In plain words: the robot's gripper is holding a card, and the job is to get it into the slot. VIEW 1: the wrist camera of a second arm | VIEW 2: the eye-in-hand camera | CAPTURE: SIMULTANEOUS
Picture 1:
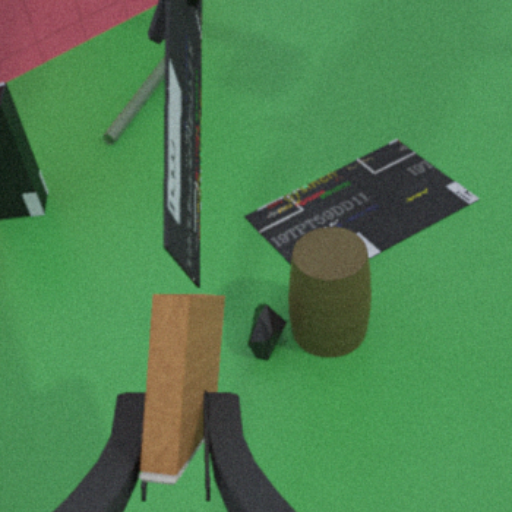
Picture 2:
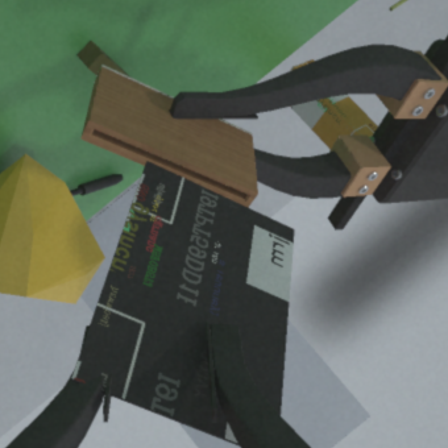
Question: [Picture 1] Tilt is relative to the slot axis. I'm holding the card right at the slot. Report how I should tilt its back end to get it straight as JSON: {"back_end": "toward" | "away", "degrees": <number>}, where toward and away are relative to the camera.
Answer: {"back_end": "toward", "degrees": 8}
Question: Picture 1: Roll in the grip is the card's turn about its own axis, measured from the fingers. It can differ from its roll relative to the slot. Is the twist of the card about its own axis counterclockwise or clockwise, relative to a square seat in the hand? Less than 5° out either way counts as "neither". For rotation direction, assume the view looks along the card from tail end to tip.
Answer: clockwise
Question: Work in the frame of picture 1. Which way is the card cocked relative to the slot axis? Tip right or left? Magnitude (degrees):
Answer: right, 4°
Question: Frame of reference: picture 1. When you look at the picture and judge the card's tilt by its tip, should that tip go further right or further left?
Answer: The tip should go further left.
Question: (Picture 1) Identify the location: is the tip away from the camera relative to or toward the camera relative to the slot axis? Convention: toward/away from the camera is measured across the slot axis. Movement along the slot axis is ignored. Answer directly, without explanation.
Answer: toward
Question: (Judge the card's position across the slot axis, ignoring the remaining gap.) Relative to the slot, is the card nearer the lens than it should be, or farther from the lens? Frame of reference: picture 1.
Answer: Nearer
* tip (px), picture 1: [184, 271]
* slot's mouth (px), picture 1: [195, 295]
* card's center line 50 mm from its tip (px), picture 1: [186, 37]
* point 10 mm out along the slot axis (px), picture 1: [198, 252]
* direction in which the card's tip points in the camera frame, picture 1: [-0.01, 1.00, -0.04]
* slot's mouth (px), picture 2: [172, 166]
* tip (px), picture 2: [221, 196]
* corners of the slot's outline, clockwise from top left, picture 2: [94, 130], [247, 195], [244, 200], [91, 136]
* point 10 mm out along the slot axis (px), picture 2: [171, 185]
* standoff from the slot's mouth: 5.0 mm
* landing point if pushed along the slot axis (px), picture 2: [221, 187]
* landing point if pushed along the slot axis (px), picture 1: [183, 295]
